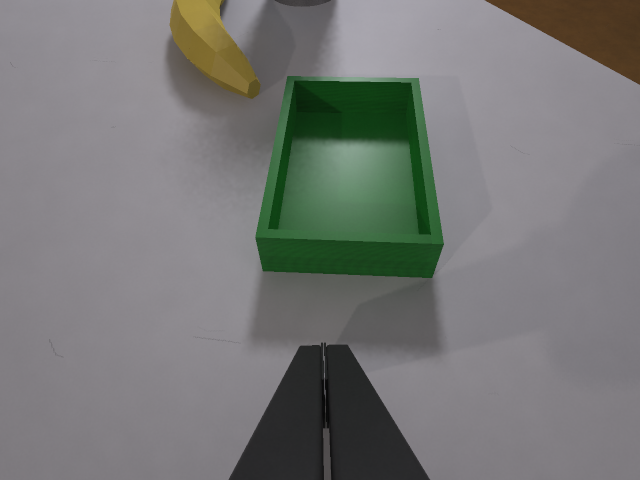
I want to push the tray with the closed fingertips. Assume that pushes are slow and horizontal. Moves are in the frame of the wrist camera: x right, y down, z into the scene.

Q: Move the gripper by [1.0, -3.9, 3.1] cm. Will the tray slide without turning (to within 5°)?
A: Yes

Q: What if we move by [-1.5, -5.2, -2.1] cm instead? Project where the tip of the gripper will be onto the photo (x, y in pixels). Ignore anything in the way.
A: [268, 192]

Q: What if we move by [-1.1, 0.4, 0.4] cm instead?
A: [289, 373]

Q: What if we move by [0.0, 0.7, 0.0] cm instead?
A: [324, 387]
